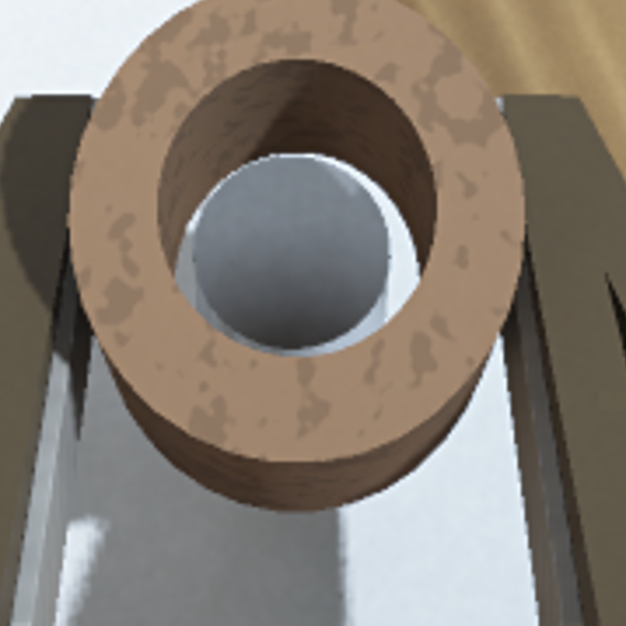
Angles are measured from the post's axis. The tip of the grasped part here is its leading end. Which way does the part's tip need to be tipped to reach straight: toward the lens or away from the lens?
Toward the lens, by 15°.
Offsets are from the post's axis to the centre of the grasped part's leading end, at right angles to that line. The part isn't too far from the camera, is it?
No, it isn't.
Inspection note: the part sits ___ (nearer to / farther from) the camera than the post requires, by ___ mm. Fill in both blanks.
Nearer to, 5.9 mm
